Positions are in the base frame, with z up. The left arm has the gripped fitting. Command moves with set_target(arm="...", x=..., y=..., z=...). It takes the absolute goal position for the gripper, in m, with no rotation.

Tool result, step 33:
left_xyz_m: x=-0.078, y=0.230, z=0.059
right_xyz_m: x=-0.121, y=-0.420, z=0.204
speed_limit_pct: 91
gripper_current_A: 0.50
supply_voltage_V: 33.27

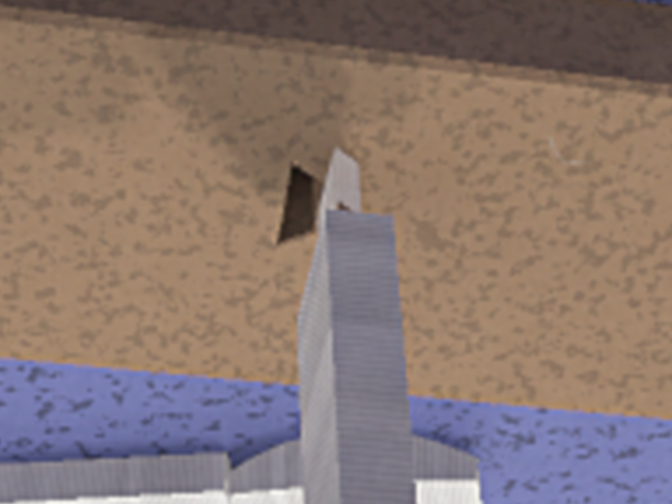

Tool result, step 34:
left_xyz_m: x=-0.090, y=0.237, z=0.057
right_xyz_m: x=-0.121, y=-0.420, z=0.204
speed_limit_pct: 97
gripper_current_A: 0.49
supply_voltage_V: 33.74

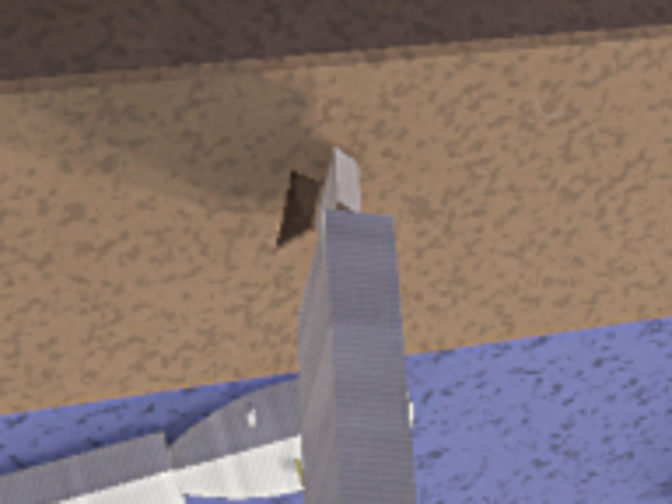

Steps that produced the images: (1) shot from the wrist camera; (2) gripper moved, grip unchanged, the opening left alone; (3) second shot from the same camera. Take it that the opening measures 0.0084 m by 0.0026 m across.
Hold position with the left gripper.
set_target(arm="left", x=-0.090, y=0.237, z=0.057)
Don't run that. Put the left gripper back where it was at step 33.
set_target(arm="left", x=-0.078, y=0.230, z=0.059)
